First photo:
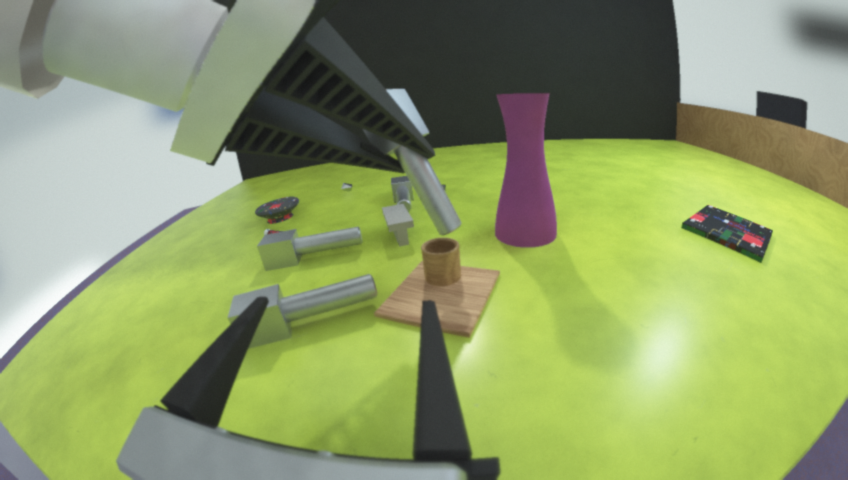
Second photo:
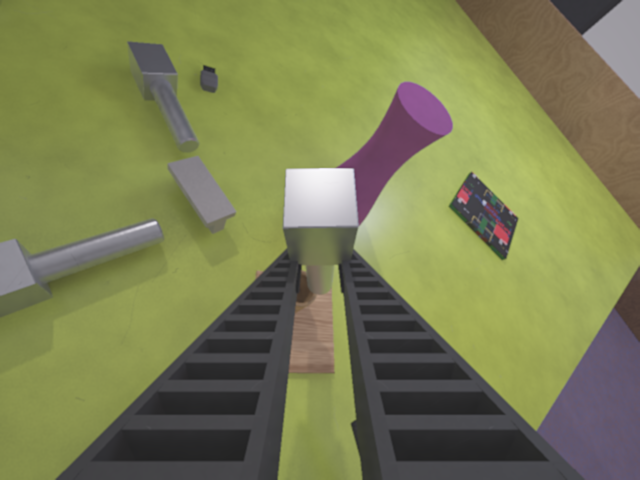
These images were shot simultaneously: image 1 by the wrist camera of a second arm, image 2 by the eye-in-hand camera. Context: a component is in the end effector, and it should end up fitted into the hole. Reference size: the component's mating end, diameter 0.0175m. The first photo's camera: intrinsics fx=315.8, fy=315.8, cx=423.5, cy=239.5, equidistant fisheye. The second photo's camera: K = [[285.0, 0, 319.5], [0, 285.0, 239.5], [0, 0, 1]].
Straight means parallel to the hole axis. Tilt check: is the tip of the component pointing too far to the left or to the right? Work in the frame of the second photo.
right
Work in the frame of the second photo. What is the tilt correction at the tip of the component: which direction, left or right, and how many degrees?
Left, 25°
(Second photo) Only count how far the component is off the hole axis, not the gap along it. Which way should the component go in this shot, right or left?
It should go left.
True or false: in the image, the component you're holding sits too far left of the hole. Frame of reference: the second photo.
False
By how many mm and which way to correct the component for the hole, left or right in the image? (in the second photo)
9.5 mm left
